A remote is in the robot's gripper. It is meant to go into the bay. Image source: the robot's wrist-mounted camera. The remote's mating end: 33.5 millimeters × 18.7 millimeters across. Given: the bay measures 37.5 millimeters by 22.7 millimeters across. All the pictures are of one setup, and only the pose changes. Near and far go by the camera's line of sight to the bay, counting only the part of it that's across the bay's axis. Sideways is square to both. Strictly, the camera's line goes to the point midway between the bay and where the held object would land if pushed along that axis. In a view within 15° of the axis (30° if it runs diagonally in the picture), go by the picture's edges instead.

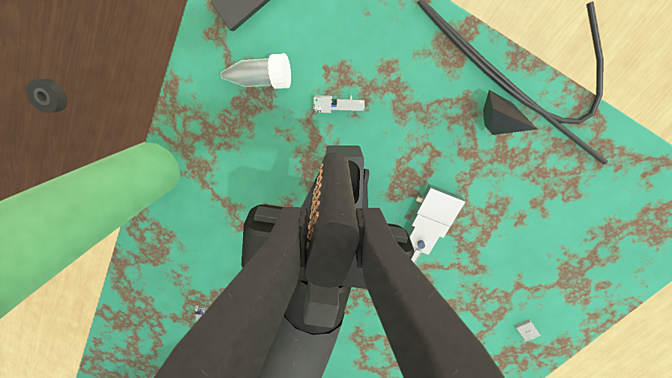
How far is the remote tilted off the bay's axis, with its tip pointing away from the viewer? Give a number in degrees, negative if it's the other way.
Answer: 0

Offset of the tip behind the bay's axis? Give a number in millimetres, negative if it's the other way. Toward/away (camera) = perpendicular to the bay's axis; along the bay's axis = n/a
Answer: -8

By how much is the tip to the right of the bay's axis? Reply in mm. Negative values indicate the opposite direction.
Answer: -9
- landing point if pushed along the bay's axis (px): (331, 174)

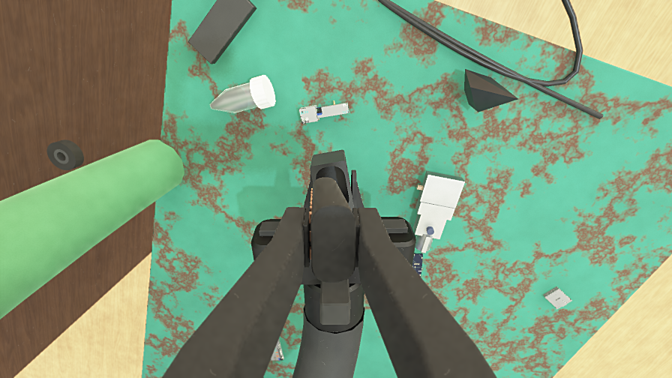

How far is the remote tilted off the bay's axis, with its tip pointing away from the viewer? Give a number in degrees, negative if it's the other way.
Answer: 14

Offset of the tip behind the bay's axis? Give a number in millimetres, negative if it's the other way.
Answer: 3

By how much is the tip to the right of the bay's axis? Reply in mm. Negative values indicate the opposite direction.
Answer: -5
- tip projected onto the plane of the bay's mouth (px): (325, 192)

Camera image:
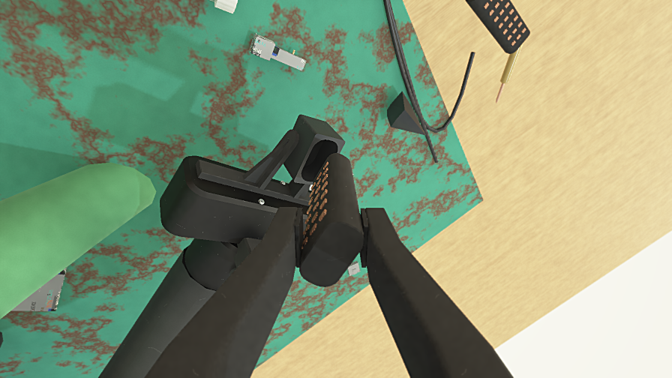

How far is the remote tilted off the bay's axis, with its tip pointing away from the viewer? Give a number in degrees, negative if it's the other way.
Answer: 30

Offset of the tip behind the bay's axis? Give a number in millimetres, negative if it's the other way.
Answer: 2

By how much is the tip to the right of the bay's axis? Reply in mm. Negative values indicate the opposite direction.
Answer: 1
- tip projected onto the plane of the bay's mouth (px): (322, 162)

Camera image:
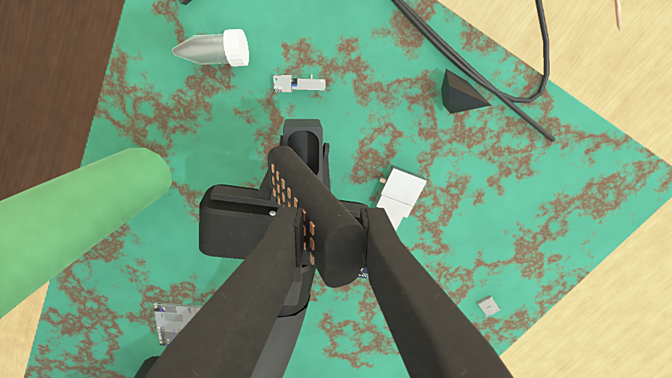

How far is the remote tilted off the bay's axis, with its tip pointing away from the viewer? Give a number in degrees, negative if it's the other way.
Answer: -3

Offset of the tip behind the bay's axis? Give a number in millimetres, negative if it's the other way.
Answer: 8

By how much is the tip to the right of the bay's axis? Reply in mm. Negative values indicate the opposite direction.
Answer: -15
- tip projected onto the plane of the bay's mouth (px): (282, 165)

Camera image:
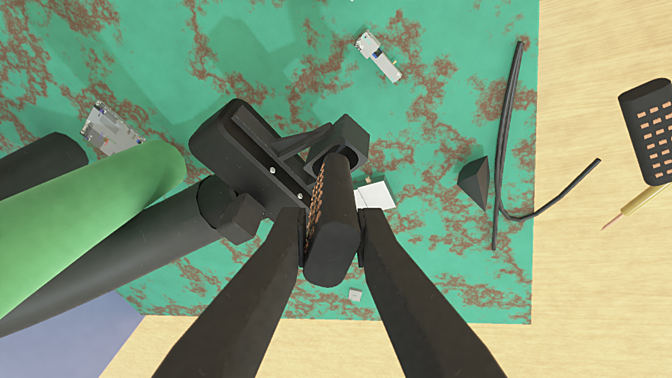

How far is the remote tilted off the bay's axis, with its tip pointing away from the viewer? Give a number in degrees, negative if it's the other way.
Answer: 21

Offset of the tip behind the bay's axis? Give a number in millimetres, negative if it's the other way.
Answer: 5

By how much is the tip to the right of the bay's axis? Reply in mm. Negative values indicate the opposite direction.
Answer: 0
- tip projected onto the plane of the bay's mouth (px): (333, 169)

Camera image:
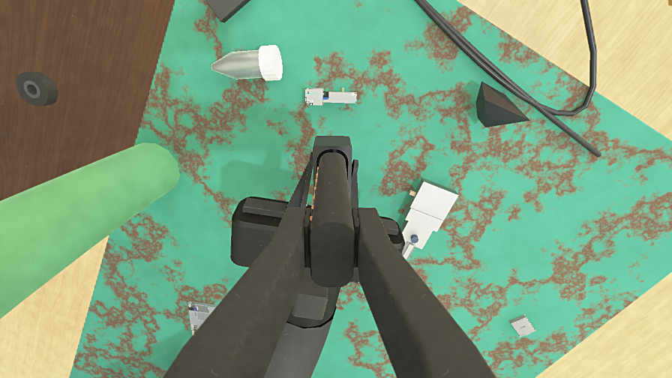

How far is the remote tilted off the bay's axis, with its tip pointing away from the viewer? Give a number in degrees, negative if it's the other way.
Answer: 0

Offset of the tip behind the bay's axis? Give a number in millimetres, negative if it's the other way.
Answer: 0

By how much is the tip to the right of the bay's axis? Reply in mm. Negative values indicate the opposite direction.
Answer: 0
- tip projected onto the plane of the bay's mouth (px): (332, 174)

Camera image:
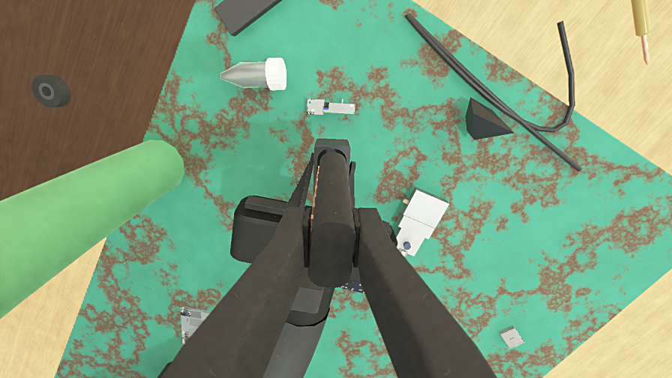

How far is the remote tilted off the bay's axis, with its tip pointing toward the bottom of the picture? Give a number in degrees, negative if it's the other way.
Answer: -4

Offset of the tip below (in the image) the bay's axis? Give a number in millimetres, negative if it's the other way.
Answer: -3

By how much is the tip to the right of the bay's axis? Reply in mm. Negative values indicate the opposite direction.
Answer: 0
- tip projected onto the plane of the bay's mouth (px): (331, 168)

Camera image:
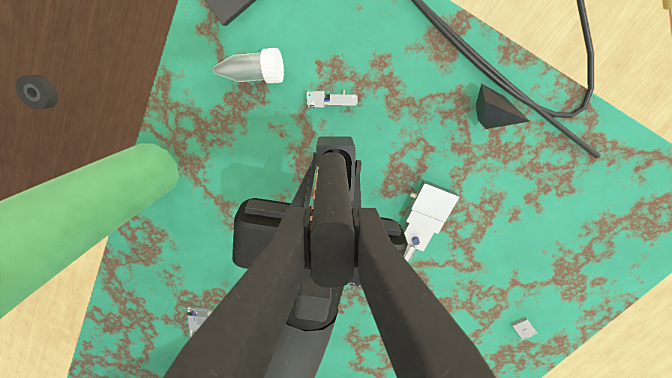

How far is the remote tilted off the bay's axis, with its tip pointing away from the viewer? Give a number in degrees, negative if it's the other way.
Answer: -1

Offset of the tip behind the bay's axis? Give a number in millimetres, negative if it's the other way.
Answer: 0

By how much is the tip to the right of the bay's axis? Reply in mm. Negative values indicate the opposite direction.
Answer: -2
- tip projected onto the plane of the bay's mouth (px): (332, 174)
